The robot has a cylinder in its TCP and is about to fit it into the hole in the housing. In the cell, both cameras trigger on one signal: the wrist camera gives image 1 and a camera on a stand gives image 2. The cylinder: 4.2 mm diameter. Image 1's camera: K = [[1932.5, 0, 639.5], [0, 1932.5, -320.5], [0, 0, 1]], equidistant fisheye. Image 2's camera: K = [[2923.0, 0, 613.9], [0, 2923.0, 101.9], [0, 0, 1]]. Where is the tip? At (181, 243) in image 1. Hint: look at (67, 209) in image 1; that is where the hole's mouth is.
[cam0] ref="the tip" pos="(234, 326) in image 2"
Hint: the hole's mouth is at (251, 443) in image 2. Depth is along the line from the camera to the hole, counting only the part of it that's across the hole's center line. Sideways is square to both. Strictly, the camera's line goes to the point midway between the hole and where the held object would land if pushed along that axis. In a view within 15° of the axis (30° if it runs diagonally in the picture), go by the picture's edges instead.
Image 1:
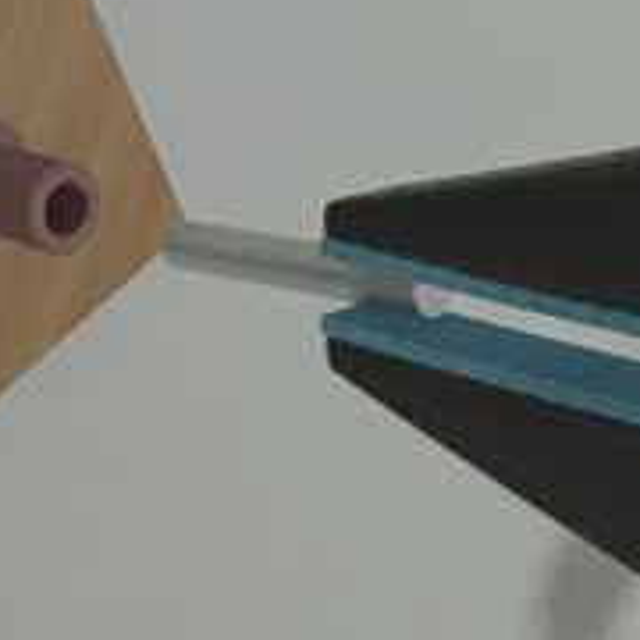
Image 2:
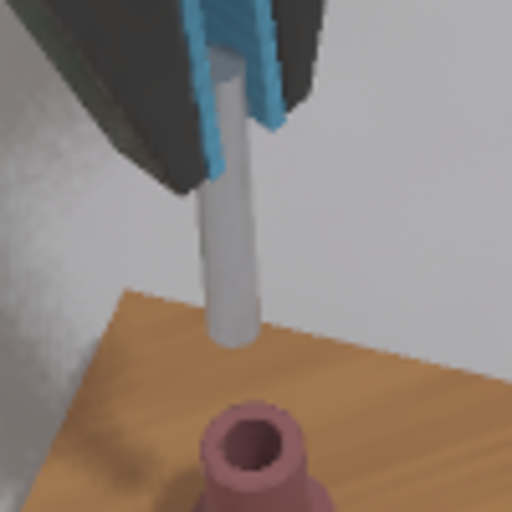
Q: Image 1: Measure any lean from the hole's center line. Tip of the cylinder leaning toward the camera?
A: No
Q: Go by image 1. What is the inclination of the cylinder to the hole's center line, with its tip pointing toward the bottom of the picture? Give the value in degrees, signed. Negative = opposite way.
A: +4
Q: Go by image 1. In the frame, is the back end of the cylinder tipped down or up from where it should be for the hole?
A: up
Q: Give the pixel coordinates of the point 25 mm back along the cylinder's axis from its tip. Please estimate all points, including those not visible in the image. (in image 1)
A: (398, 282)
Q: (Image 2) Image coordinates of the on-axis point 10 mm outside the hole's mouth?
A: (242, 374)
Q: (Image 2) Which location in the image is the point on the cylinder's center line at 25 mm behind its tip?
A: (217, 99)
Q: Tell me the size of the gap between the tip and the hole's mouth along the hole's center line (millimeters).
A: 16 mm
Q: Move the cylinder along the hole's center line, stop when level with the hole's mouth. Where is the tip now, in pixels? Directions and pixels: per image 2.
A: (249, 436)
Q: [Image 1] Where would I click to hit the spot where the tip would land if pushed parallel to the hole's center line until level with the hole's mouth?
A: (61, 207)
